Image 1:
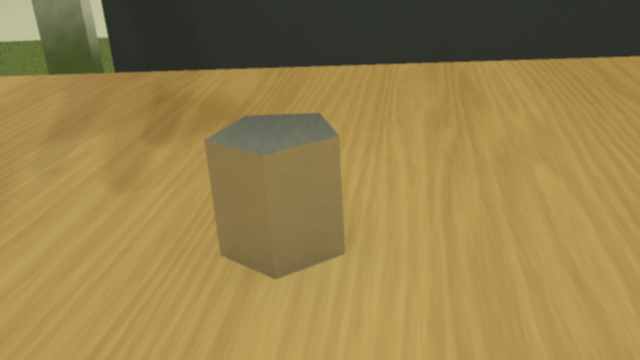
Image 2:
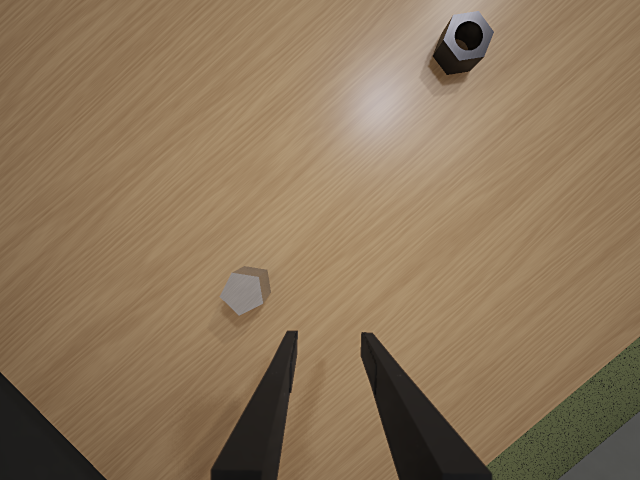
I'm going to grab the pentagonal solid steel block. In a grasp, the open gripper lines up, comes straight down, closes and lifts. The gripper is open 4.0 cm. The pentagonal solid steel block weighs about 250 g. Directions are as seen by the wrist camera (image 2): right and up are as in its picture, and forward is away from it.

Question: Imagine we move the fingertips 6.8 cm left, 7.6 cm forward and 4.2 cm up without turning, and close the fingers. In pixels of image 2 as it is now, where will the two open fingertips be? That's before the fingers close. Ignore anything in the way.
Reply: (233, 264) and (275, 265)

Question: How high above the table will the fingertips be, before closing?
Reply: 0.8 cm

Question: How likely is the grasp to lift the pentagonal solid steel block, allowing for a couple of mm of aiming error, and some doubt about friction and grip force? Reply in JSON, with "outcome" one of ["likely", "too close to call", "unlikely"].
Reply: {"outcome": "likely"}
